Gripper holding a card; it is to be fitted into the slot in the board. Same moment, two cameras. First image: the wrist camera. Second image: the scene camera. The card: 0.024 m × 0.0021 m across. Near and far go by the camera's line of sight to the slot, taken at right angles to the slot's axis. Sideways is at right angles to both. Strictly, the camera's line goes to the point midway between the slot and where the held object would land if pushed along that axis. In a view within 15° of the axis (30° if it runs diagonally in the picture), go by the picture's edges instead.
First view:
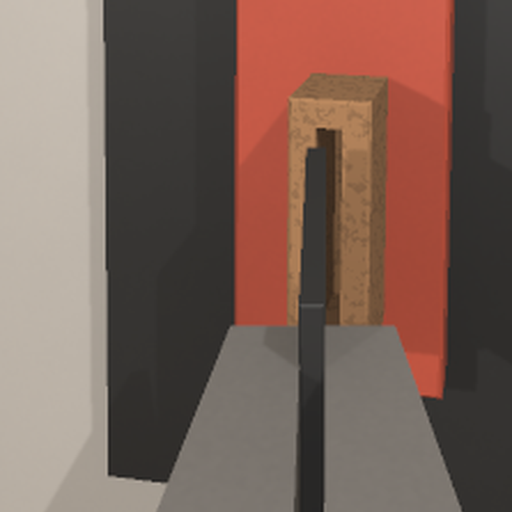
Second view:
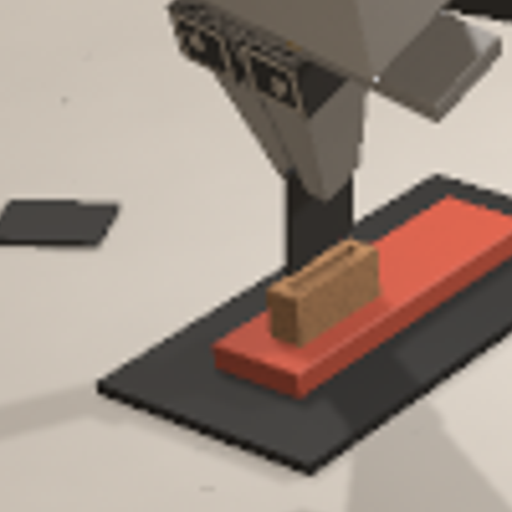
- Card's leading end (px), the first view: (316, 247)
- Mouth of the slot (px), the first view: (327, 234)
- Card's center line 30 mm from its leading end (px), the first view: (312, 420)
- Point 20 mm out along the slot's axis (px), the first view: (288, 308)
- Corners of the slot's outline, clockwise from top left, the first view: (315, 127), (342, 129), (339, 340), (313, 337)
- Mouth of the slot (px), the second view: (322, 267)
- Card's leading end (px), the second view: (319, 252)
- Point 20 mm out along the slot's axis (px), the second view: (316, 195)
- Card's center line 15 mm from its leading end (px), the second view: (319, 205)
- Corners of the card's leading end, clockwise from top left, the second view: (284, 275), (346, 227), (353, 230), (291, 278)
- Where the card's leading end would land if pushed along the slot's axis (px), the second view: (320, 267)
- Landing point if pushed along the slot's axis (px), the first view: (323, 234)
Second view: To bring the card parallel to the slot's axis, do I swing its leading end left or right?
Right
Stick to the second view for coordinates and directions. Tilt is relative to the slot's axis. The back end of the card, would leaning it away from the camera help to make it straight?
Yes
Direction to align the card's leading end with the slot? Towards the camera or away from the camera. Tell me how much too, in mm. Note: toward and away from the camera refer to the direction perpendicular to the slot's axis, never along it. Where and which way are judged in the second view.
0 mm
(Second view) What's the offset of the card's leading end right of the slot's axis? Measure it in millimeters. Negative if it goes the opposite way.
0
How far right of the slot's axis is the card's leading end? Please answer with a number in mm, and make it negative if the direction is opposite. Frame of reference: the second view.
0
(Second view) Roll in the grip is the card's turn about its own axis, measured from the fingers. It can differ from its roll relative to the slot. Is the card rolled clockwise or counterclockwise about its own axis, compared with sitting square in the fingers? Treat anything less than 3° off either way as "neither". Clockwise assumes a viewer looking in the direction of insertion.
neither
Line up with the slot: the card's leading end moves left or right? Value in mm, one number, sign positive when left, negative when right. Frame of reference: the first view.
0
